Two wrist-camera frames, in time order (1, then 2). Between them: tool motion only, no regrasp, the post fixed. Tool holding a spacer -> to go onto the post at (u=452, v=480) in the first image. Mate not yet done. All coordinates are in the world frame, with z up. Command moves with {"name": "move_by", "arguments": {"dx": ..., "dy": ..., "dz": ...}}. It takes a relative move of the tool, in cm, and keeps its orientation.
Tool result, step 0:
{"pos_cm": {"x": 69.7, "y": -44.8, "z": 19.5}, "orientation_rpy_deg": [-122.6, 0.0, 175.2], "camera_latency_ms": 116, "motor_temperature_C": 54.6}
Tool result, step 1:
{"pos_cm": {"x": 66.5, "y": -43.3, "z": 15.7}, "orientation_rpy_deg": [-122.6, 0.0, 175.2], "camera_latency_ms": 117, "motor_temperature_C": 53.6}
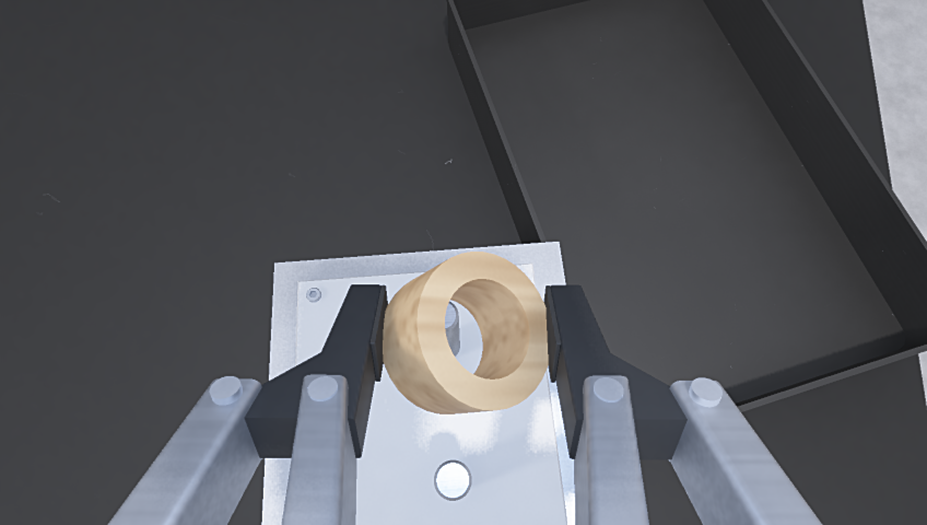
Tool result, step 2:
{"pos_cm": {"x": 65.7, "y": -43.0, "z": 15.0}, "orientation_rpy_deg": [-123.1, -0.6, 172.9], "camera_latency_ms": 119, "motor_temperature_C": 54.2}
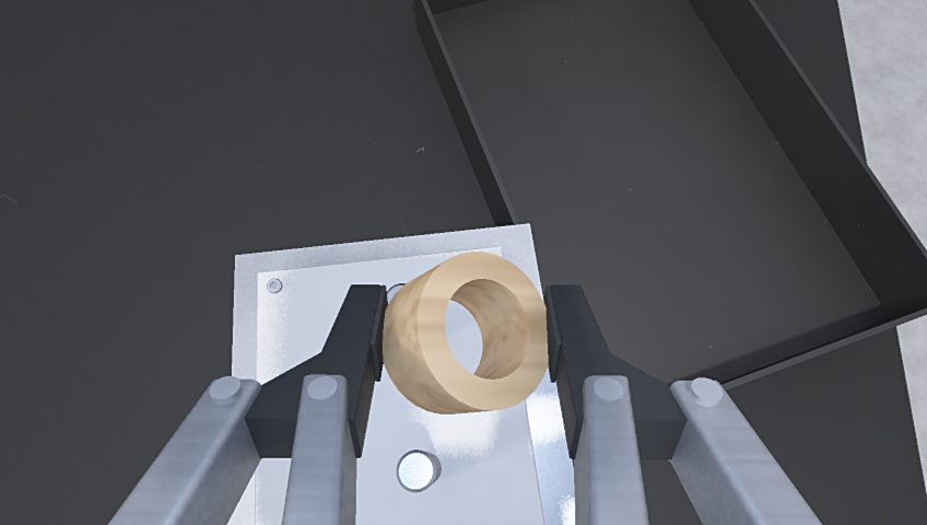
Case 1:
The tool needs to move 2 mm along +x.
{"name": "move_by", "arguments": {"dx": 0.2, "dy": 0.0, "dz": 0.0}}

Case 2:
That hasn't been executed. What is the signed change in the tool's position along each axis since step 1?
{"x": -0.8, "y": 0.3, "z": -0.7}
